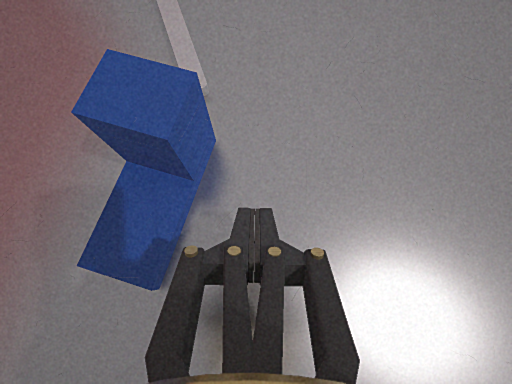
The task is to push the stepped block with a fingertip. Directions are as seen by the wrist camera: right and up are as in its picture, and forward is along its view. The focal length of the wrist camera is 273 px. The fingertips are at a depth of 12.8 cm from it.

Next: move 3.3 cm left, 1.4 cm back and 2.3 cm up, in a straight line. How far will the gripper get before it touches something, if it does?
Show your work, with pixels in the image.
Path of the gripper's tip: [254, 217] to [175, 165]
Height above the table: 4.1 cm to 6.1 cm
Nothing is in the way.
Answer: All the way
